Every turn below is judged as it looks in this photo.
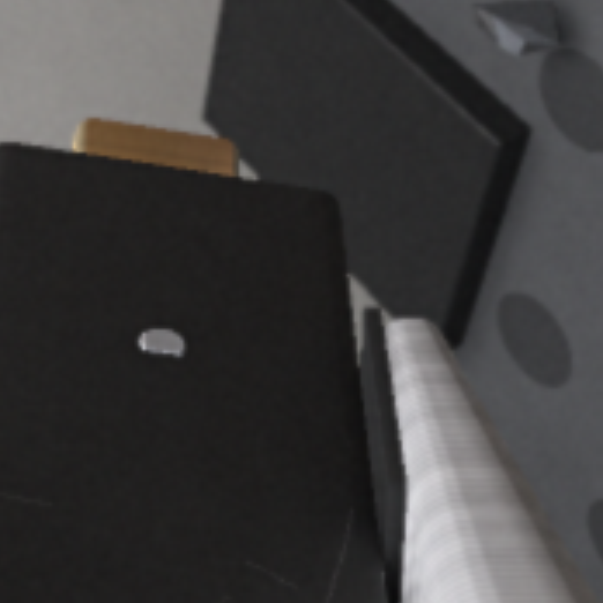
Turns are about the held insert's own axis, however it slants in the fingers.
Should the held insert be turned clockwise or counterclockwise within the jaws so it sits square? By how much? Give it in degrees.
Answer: counterclockwise, 11 degrees
